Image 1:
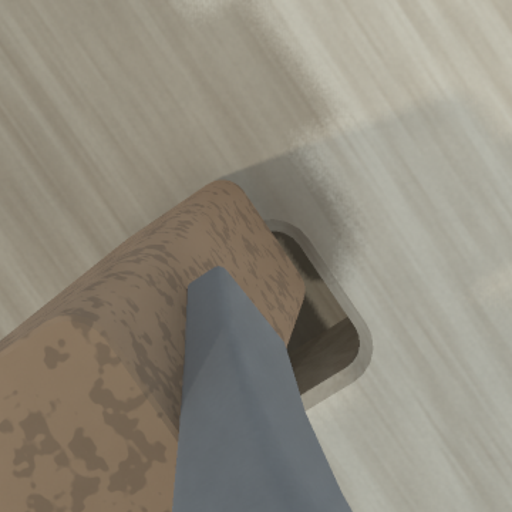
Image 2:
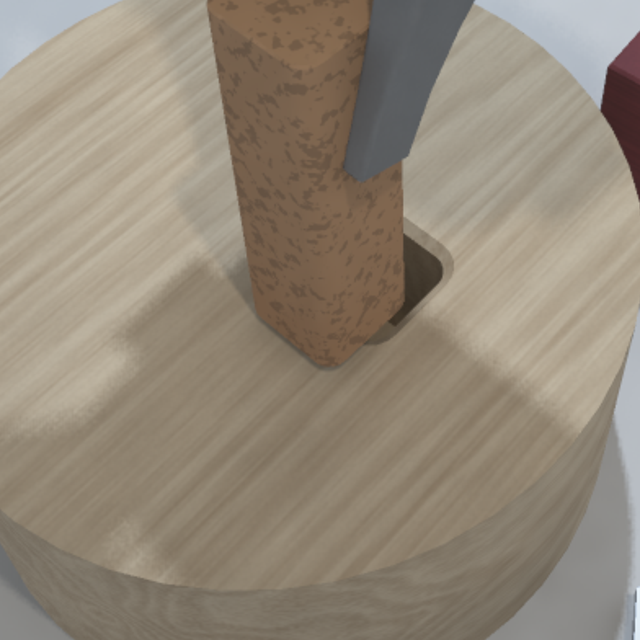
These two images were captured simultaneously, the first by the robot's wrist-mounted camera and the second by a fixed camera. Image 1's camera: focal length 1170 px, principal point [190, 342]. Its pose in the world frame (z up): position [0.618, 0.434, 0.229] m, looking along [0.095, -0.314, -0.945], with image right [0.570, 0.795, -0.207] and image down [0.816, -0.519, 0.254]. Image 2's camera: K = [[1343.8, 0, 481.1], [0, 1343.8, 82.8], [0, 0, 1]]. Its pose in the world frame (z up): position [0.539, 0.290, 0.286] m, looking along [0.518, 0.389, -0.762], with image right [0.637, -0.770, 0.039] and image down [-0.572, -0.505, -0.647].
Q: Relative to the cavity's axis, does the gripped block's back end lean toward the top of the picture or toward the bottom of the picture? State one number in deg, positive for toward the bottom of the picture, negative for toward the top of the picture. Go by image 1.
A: 0.4
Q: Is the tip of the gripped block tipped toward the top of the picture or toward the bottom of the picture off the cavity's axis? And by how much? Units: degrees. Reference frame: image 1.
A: Up, 0.4 degrees
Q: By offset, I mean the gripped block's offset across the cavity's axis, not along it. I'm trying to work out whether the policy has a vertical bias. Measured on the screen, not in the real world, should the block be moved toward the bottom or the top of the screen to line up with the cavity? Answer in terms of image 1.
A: Bottom
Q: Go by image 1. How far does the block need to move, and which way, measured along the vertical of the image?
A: 8 mm toward the bottom
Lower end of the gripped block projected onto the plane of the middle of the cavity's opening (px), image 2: [330, 308]
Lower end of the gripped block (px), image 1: [210, 274]
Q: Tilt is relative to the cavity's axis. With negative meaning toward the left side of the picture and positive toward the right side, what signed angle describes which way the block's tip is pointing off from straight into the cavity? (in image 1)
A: -2.0°
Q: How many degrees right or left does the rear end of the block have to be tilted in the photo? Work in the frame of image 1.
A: 2.0° left.
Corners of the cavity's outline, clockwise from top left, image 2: [281, 273], [364, 198], [453, 263], [371, 344]
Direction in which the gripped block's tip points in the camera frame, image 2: [-0.04, 0.67, 0.74]
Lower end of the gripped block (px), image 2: [330, 302]
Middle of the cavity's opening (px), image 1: [259, 331]
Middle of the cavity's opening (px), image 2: [367, 268]
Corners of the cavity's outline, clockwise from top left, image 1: [150, 308], [279, 221], [371, 355], [239, 435]
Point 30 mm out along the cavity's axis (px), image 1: [221, 392]
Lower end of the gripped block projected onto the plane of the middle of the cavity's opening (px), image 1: [212, 271]
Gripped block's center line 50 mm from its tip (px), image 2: [315, 127]
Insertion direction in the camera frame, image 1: [0.21, -0.25, 0.94]
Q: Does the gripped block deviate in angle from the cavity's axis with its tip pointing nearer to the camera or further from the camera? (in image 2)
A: Nearer
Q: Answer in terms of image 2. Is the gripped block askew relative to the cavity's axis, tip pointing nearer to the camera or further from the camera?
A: Nearer
